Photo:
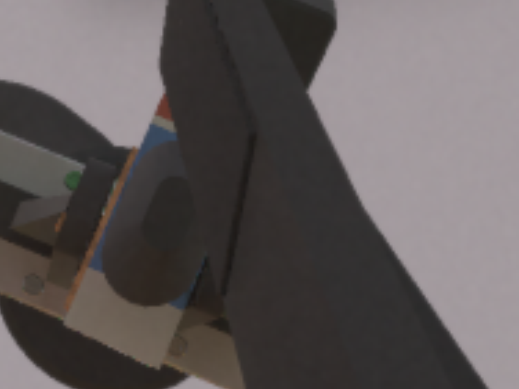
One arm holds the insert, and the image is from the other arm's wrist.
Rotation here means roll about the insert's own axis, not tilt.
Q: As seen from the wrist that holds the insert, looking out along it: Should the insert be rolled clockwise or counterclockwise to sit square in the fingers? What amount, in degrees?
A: Clockwise, 2.3°

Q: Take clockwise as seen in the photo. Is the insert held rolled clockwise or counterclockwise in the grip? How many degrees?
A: Clockwise, 2.3°

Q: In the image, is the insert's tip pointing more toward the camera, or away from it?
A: Toward
